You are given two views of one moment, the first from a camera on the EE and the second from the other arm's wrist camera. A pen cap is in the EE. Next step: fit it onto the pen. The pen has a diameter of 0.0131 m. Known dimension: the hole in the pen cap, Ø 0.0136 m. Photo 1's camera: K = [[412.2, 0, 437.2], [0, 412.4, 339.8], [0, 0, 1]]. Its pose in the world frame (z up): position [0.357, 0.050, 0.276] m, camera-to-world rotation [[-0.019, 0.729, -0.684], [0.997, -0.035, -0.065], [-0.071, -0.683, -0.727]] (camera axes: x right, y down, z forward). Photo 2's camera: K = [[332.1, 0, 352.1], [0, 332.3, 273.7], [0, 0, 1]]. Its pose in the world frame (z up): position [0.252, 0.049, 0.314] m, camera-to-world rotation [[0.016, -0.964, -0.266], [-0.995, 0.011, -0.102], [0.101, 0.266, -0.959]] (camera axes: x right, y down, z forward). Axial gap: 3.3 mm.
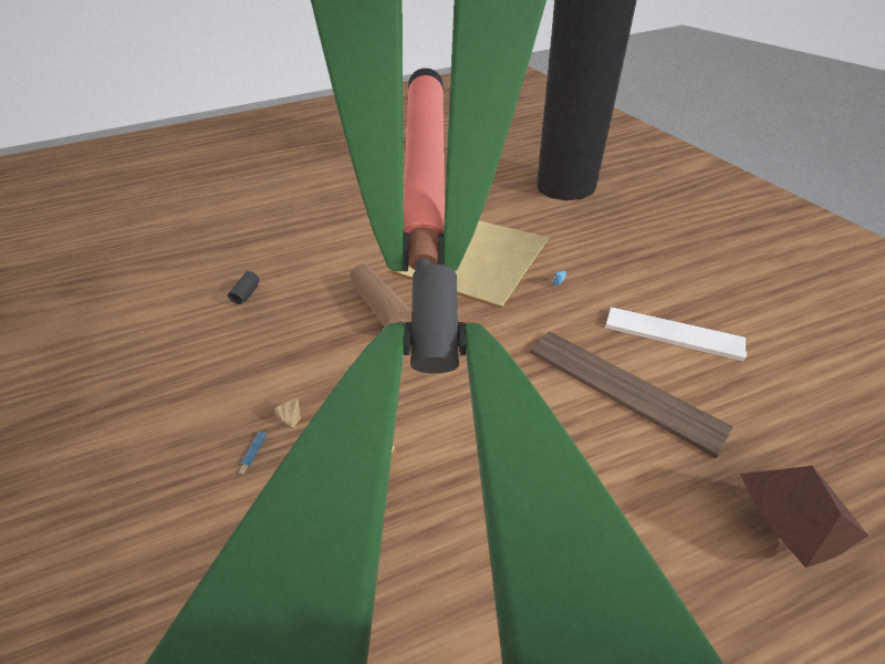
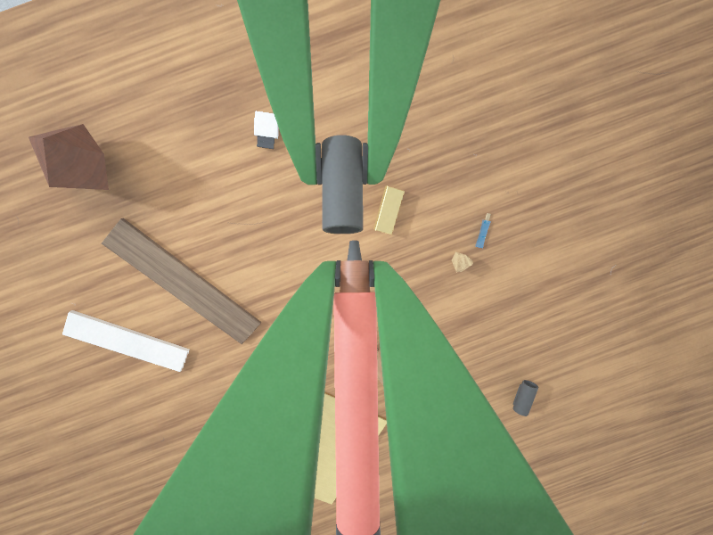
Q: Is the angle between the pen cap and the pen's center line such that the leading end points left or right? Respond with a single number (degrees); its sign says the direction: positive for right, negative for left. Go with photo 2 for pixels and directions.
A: 0.1
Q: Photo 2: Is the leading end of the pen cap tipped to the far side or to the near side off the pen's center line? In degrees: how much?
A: 3.1° to the near side
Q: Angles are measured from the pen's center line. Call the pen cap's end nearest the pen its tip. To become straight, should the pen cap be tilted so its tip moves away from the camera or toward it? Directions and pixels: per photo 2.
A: It should be tilted so its tip moves away from the camera.
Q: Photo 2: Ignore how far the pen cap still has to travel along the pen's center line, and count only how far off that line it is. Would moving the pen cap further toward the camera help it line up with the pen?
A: No
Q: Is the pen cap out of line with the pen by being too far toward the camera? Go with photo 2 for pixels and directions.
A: Yes
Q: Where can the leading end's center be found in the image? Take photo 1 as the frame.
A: (434,276)
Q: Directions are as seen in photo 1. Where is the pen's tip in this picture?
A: (422,281)
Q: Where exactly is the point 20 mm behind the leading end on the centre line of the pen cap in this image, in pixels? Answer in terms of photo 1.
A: (434,324)
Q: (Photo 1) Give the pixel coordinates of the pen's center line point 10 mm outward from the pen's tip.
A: (422,302)
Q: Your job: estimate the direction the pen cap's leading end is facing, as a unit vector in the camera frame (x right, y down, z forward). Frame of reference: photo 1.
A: [0.00, -0.92, 0.39]
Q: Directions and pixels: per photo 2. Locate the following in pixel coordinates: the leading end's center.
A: (342,230)
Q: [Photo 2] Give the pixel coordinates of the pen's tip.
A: (354,240)
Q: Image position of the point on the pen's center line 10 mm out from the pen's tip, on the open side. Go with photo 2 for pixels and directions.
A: (353,217)
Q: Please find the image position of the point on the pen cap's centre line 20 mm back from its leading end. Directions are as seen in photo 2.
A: (342,182)
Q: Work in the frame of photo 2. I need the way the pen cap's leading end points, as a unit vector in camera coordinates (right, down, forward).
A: [0.02, 1.00, -0.08]
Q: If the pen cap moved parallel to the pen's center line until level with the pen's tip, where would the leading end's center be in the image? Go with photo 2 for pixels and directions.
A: (343,238)
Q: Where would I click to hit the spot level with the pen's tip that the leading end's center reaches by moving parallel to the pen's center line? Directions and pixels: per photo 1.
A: (434,268)
